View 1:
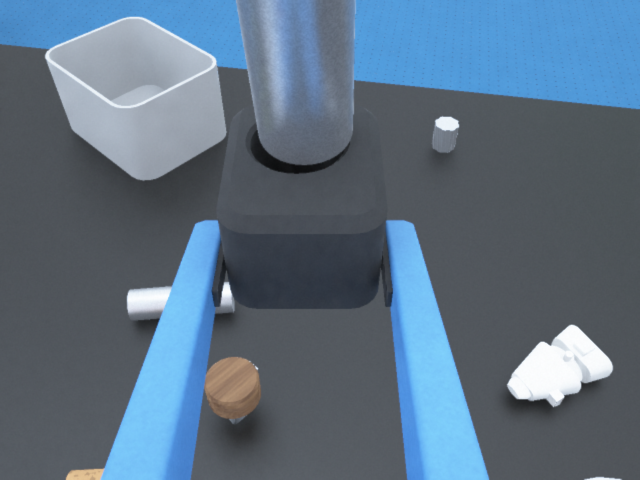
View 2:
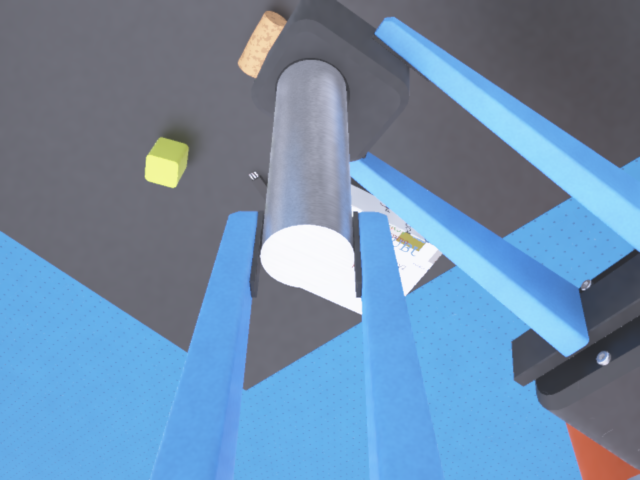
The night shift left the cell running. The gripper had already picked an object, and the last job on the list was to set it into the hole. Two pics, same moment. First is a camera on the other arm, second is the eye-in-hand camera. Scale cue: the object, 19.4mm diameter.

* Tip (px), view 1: [305, 128]
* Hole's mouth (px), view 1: [297, 139]
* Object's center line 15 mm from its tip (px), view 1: [301, 71]
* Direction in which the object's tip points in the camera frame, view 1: [0.03, 0.55, 0.83]
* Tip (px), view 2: [311, 91]
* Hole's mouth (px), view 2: [312, 94]
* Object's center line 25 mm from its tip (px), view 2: [310, 145]
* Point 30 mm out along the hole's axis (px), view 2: [296, 148]
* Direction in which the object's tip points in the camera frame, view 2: [0.00, -0.72, 0.69]
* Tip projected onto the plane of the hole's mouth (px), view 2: [312, 88]
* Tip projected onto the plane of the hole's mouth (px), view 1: [305, 136]

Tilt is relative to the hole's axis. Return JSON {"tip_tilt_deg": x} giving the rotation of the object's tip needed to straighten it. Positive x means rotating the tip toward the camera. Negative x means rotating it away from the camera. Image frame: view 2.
{"tip_tilt_deg": -5}

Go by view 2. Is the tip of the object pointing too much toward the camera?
Yes

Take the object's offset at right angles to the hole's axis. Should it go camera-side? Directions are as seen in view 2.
No.

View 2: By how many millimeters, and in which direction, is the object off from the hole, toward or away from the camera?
1.8 mm toward the camera

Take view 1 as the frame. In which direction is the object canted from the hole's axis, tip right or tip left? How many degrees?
2 degrees right

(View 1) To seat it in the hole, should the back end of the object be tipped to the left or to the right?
right

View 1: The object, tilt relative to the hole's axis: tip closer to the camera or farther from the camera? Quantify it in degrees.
9 degrees farther

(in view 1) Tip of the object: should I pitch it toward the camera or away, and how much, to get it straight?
Toward, 9°
